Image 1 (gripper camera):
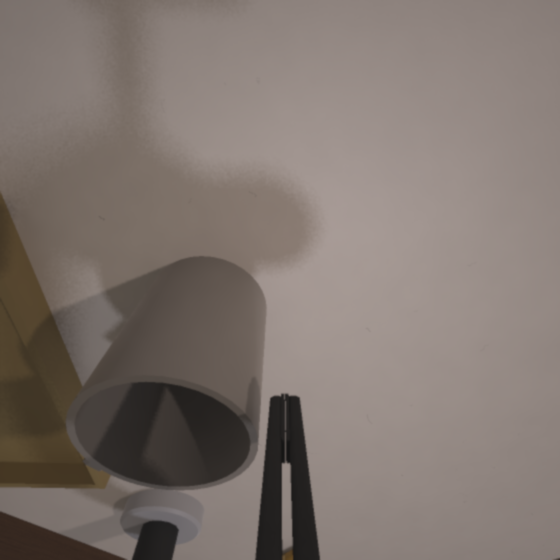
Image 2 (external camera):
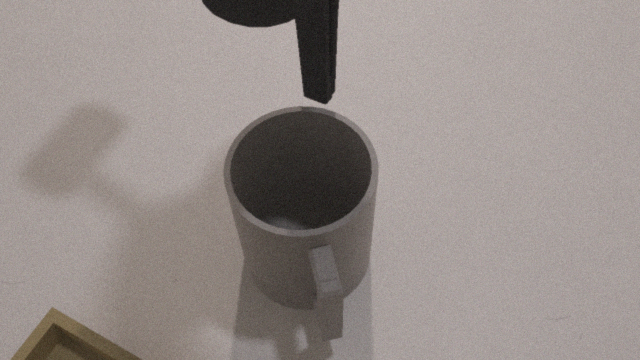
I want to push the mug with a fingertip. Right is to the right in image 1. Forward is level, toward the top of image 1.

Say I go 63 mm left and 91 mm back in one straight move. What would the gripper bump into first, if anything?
The mug
